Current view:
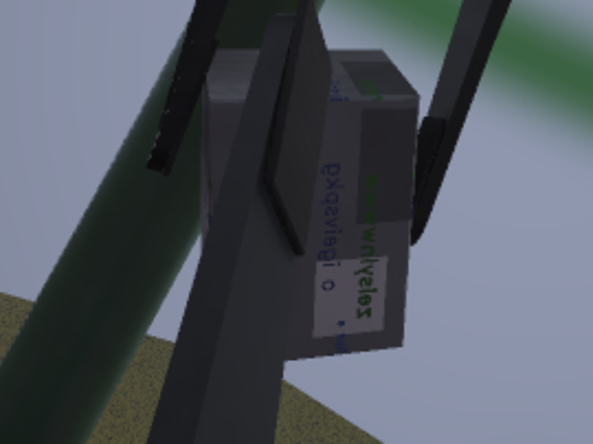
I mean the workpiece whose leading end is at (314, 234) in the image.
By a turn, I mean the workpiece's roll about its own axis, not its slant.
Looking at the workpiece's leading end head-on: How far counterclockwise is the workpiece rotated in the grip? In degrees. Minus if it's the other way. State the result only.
19
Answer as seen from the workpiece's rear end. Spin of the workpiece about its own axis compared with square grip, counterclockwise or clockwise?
clockwise
